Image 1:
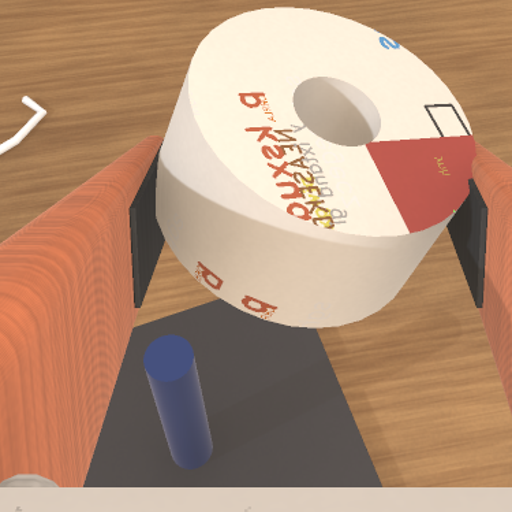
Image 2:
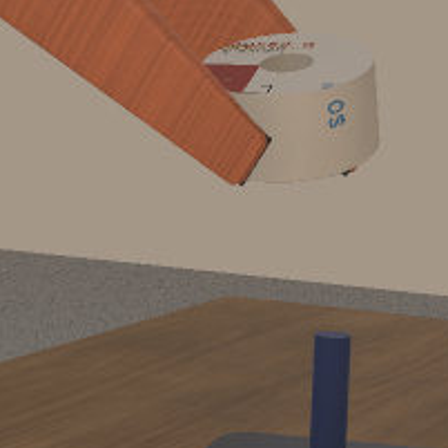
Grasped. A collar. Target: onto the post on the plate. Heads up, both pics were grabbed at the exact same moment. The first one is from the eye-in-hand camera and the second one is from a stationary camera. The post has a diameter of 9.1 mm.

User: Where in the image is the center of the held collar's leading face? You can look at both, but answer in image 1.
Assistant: x=287, y=206
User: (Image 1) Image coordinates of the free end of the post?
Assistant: x=168, y=357
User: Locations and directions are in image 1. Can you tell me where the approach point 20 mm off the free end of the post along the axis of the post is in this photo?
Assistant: x=154, y=304
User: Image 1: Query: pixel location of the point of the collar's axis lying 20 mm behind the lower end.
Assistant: x=335, y=114
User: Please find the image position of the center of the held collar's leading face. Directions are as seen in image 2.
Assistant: x=293, y=147
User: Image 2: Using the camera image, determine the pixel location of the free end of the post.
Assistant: x=332, y=334
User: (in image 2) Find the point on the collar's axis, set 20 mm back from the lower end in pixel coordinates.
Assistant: x=286, y=65
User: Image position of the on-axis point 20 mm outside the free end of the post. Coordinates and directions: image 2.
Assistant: x=336, y=252
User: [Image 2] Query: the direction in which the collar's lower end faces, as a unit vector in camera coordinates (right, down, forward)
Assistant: [0.06, 0.93, 0.36]
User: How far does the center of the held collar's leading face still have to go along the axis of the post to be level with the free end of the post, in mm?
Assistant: 46.6 mm
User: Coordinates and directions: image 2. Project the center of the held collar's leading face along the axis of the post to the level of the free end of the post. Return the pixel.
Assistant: x=284, y=347
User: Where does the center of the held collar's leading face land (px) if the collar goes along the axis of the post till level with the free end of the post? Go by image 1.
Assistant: x=291, y=351
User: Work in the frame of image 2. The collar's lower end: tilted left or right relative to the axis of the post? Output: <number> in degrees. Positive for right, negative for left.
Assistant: 6
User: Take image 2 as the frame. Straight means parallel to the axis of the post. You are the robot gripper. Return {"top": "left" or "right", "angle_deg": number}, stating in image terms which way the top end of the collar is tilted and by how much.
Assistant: {"top": "left", "angle_deg": 6}
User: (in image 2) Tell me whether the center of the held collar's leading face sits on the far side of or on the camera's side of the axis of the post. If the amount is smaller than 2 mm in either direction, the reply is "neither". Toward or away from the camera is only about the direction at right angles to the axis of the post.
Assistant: camera's side
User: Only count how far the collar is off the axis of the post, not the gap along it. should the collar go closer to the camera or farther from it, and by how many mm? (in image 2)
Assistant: farther from the camera, 19.6 mm
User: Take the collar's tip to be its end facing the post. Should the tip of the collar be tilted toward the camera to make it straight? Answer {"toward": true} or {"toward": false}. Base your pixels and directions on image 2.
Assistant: {"toward": true}
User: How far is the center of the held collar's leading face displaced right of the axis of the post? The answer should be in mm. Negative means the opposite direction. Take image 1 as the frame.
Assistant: 22.4
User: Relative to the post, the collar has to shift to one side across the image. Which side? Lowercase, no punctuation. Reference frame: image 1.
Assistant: left
